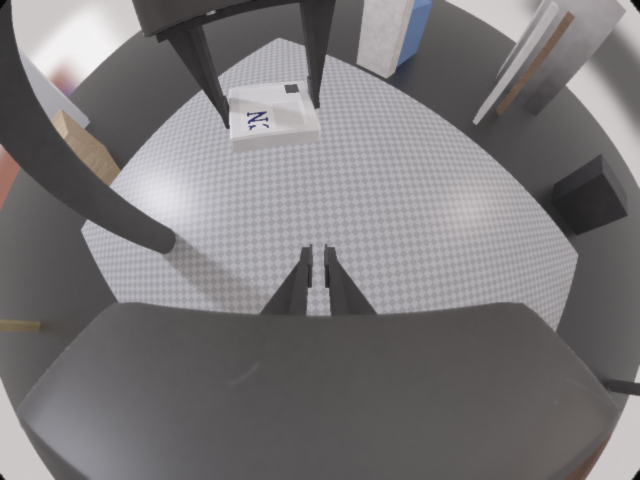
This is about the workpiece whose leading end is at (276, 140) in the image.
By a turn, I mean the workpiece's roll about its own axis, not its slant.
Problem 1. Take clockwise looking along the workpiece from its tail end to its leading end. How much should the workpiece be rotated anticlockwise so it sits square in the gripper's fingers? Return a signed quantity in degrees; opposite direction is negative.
-9

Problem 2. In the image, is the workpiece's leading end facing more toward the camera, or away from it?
toward
